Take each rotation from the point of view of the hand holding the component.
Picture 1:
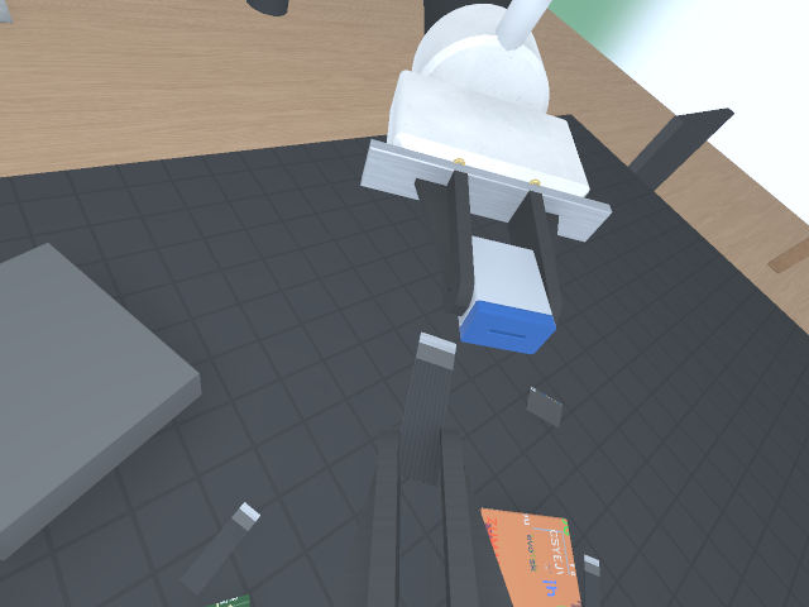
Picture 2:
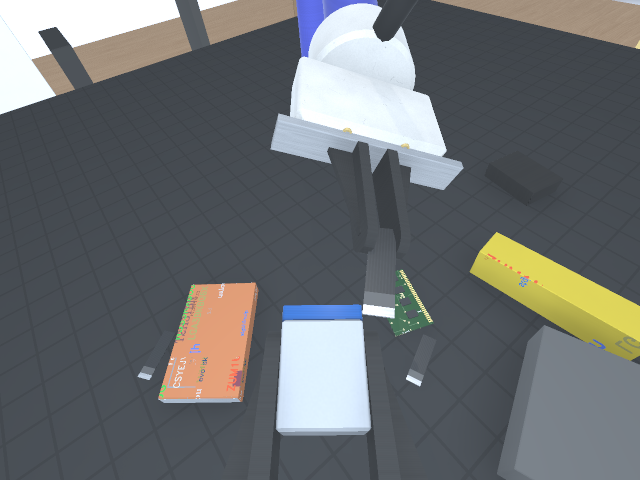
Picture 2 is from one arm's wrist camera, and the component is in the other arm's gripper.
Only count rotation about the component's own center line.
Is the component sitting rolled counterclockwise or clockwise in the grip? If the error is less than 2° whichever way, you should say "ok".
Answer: clockwise
